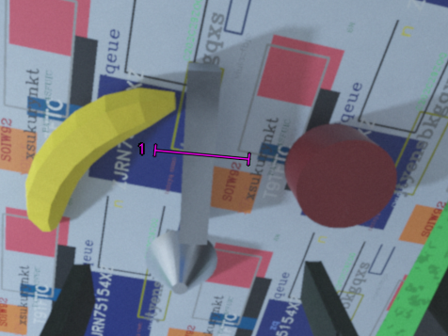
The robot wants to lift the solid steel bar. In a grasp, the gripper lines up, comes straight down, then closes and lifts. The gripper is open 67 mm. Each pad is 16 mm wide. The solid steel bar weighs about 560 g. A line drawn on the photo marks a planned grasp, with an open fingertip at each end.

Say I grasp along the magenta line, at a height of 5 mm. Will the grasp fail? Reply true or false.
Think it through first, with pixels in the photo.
Open fingertips: [155, 150] and [248, 159]
Way in: clear.
The fingers overlap it by 25 mm from their tips.
Width at the pads: 19 mm
Once gripped, the pads press on it head-on.
Weight: about 560 g
Center of mass: [198, 156], 3 mm horizontally from the middle of where it's gripped
The pads can hold that.
Answer: false
